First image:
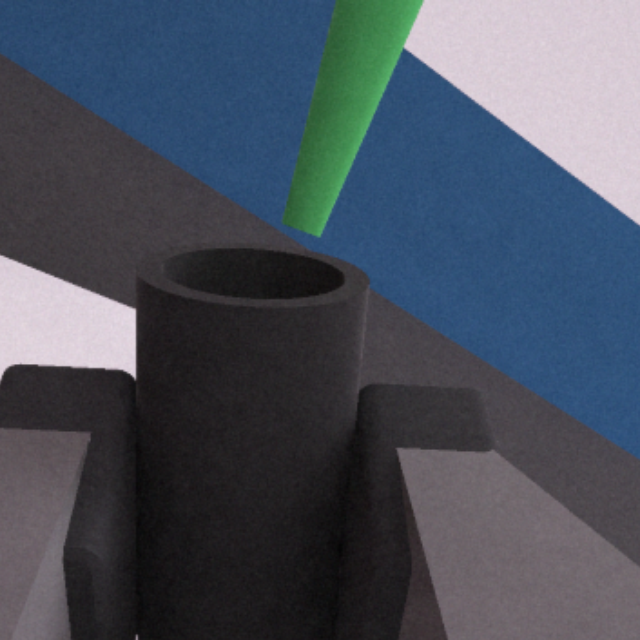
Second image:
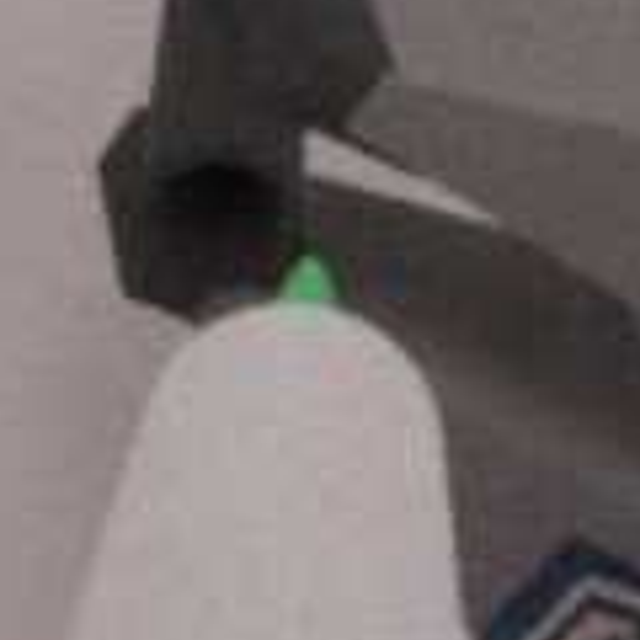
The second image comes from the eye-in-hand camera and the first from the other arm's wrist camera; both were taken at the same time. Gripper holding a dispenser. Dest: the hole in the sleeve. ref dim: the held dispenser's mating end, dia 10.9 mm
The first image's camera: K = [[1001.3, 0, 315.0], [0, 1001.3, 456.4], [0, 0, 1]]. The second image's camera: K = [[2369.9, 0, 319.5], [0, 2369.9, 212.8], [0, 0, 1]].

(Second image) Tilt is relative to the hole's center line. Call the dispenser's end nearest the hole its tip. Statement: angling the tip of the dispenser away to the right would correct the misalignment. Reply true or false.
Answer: false
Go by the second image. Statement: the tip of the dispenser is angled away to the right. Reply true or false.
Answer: true
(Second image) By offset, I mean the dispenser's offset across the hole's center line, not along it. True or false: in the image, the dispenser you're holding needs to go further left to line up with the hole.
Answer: True
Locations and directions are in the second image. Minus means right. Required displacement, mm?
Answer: 7.7 mm
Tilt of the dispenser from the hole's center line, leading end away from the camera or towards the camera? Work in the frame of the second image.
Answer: away
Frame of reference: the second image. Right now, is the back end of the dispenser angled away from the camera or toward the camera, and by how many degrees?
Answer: Toward the camera, 20 degrees
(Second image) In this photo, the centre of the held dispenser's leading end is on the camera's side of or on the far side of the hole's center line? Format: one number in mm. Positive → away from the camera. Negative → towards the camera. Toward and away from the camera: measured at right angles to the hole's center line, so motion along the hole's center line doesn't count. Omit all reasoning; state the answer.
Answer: 2.0
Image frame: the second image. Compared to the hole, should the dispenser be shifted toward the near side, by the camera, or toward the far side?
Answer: Toward the near side, 2.0 mm.
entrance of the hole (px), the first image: (253, 271)
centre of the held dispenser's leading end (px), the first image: (300, 230)
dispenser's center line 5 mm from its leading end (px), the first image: (331, 138)
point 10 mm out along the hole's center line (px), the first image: (262, 102)
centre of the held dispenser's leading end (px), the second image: (309, 271)
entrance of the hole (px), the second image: (219, 219)
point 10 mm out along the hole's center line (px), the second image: (215, 283)
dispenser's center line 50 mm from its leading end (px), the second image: (291, 443)
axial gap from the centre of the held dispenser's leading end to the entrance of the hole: 4.5 mm
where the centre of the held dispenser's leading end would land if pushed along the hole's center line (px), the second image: (309, 242)
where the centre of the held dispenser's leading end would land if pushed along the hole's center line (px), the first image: (295, 311)
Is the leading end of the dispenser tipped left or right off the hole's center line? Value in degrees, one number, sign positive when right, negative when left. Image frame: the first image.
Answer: -15
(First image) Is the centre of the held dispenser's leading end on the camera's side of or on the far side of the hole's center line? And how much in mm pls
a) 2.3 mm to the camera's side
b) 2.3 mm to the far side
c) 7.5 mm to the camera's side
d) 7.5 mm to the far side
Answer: c
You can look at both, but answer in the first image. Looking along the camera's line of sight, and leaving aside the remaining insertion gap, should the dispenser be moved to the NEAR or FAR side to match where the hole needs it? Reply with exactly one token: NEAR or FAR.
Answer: FAR
